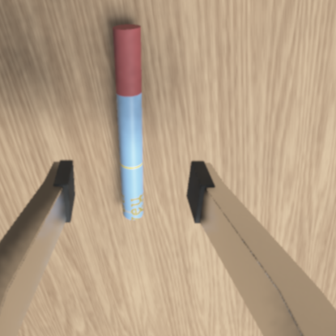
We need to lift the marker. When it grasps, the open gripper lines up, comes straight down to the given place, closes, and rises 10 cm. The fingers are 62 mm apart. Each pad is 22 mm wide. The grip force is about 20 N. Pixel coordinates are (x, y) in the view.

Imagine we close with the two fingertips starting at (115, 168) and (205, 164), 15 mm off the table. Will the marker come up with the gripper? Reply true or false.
false
